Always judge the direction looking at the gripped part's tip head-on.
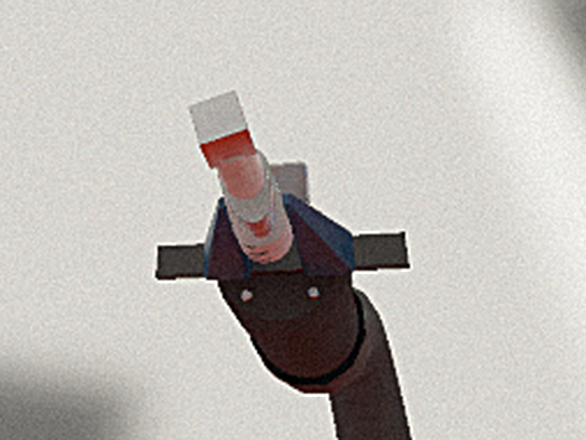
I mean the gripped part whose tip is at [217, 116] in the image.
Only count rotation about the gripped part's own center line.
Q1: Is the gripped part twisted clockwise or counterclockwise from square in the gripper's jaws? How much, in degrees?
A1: 16° counterclockwise
